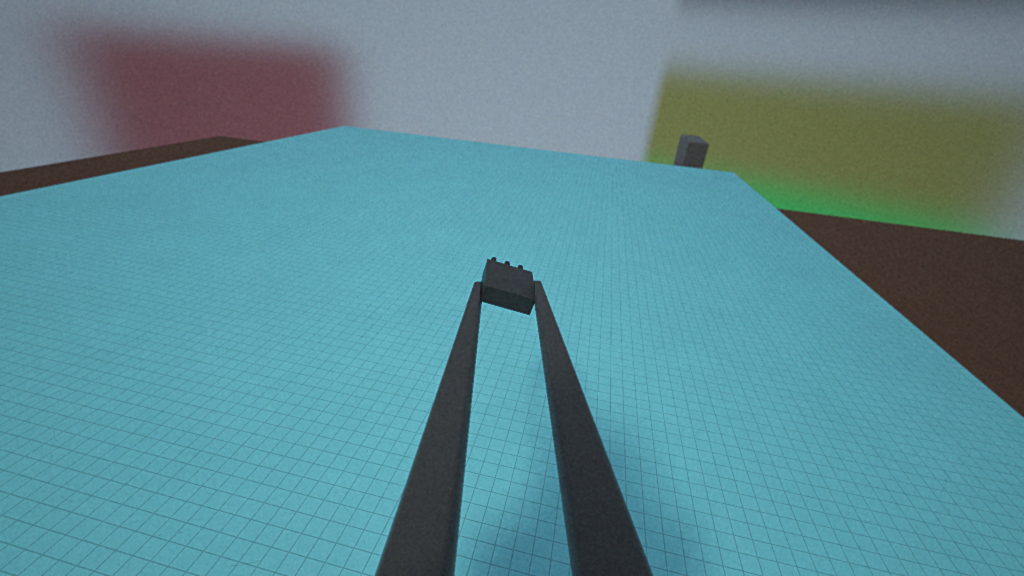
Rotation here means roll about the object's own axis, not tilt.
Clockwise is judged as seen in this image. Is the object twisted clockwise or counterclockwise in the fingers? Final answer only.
clockwise

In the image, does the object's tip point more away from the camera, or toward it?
away

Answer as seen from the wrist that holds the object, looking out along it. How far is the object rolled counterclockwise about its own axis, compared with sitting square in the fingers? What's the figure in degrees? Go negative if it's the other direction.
-19

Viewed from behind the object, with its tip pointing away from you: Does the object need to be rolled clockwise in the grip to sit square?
no
